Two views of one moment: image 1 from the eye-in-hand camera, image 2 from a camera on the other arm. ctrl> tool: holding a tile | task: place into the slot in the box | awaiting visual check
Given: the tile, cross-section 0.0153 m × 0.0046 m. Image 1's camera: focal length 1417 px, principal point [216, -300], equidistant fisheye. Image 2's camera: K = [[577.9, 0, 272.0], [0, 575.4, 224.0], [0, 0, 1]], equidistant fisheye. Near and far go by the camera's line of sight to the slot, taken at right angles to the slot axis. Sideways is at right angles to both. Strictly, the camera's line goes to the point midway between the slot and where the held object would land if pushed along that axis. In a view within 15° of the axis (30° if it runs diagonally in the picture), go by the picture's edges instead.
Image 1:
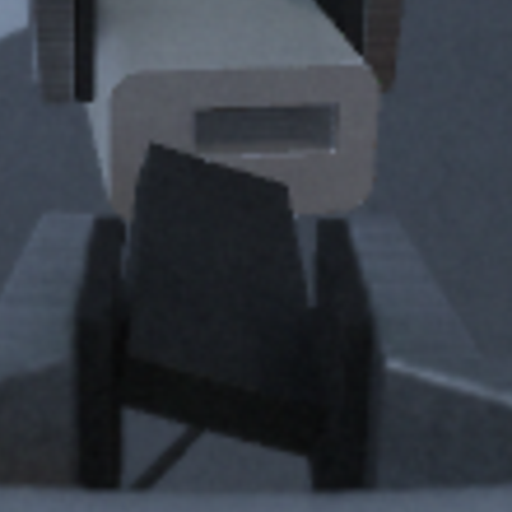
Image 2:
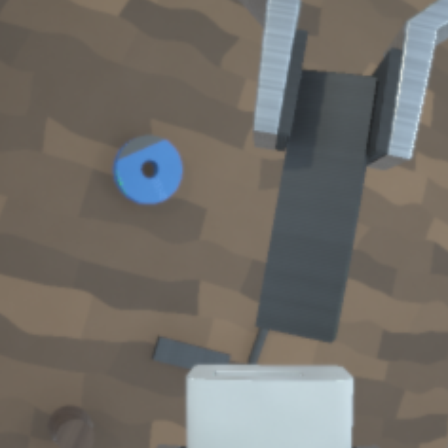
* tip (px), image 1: [212, 182]
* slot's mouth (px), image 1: [265, 131]
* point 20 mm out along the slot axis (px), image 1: [306, 206]
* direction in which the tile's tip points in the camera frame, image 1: [-0.01, 0.01, 1.00]
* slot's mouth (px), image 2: [257, 373]
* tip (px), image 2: [295, 333]
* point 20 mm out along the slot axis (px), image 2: [258, 269]
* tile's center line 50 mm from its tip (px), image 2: [338, 83]
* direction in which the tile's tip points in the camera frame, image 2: [-0.17, 0.99, -0.01]
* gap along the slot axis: 7.5 mm
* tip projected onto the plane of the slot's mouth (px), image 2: [295, 371]
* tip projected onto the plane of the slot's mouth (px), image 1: [200, 154]
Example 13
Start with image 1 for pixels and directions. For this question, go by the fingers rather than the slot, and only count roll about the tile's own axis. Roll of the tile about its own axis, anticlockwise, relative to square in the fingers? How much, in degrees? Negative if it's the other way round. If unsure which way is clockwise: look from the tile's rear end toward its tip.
-17.7
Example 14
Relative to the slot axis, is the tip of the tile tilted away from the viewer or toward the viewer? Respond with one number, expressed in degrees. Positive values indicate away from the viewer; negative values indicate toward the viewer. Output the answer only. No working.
8.7
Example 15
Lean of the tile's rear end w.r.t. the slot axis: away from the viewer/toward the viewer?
toward
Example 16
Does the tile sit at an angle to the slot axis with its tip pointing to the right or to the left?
right
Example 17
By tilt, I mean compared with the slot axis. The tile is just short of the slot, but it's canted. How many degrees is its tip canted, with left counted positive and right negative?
-6.0°
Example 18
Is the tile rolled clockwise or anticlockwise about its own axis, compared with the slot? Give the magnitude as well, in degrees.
clockwise, 17.7°
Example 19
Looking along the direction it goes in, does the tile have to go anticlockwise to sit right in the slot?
Yes
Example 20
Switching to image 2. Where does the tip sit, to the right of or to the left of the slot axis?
right
